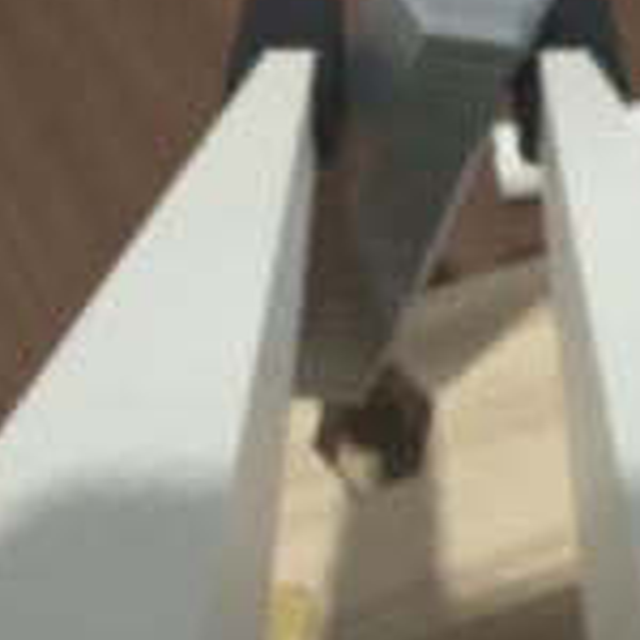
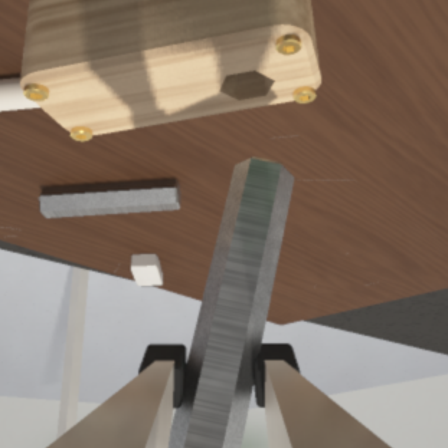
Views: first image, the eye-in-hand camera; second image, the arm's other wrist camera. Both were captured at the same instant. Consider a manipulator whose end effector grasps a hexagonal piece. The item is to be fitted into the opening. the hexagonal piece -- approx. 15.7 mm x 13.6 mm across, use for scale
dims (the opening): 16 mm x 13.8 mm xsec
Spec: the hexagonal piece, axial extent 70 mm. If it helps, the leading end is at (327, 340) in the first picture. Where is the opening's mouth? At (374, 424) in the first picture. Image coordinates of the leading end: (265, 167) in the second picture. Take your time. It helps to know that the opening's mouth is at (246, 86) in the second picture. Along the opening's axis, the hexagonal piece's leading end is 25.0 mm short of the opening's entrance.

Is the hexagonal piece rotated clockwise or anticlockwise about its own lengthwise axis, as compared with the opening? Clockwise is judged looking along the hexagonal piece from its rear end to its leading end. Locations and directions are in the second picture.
clockwise
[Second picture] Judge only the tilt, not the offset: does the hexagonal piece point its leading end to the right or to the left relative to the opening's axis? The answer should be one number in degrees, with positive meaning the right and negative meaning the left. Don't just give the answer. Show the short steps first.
Leading end at (265, 167)
50 mm back along its center line: (221, 366)
If it were straight, that would be at (281, 370)
The difference has a component of 60.0 px to the left
At about 4.43 px/mm, that's 60.0 / 4.43 = 13.5 mm
Its rear end leans asin(13.5 / 50) = 16° that way, so its leading end points to the right
Answer: 16
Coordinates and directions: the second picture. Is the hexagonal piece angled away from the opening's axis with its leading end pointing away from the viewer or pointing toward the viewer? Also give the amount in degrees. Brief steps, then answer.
If it were straight, the hexagonal piece would be seen about 66° from end-on
It's seen about 67° from end-on
Its rear end leans 67 - 66 = 1° away from the viewer, so its leading end points toward the viewer
Answer: 1° toward
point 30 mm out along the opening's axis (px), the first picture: (352, 320)
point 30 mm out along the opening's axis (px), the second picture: (254, 186)
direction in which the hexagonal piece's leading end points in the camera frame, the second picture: [0.20, -0.89, 0.40]
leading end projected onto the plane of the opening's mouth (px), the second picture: (258, 85)
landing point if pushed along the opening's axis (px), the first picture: (347, 425)
